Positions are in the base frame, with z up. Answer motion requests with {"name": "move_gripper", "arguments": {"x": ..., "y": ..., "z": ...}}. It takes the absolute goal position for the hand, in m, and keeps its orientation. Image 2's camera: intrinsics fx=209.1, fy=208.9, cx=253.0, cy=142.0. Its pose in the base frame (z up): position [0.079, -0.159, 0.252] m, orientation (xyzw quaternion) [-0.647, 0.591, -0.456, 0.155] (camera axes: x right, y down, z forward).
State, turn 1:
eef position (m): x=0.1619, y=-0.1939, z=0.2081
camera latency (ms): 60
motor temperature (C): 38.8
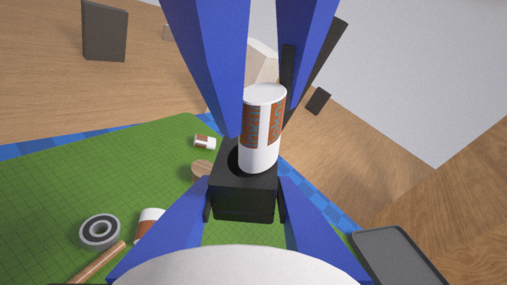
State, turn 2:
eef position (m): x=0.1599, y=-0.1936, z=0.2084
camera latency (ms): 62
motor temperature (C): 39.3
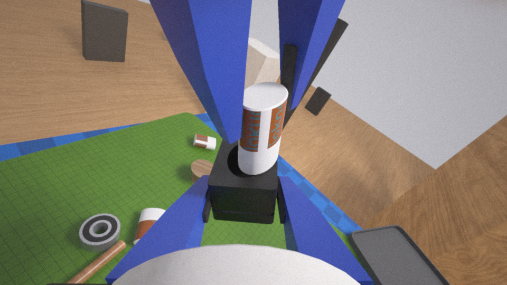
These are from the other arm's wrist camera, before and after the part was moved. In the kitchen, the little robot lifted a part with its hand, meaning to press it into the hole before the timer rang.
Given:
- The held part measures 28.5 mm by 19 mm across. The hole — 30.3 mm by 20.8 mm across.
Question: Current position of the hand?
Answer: x=0.1599, y=-0.1936, z=0.2084
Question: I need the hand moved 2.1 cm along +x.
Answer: {"name": "move_gripper", "arguments": {"x": 0.1809, "y": -0.1936, "z": 0.2084}}
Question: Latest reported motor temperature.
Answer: 39.3 C
